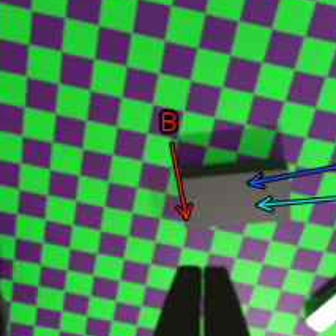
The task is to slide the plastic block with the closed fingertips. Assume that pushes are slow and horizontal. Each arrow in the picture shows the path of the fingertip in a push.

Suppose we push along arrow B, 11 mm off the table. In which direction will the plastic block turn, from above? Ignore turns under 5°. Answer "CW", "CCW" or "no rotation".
CCW
